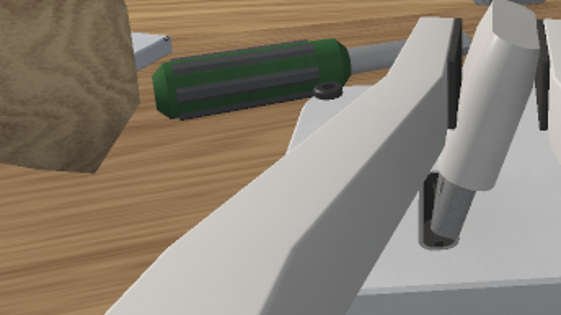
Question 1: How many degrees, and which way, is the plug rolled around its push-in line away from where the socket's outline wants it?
6° clockwise.
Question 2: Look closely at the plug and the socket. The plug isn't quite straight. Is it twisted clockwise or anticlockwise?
clockwise
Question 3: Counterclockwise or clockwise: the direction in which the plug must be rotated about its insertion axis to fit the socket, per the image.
counterclockwise
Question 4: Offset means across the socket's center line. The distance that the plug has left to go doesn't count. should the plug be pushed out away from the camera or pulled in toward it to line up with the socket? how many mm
pushed out away from the camera, 5.0 mm
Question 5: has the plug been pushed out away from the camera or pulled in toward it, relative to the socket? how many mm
pulled in toward the camera, 5.0 mm
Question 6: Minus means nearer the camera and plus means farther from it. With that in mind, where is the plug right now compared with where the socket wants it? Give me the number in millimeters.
-5.0 mm
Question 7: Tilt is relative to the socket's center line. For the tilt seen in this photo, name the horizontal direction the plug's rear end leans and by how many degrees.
Right, 19°
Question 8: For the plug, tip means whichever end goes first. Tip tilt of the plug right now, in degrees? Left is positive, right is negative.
+19°
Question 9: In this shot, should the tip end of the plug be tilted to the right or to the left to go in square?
It should be tilted to the right.
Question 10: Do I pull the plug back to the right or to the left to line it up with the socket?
left
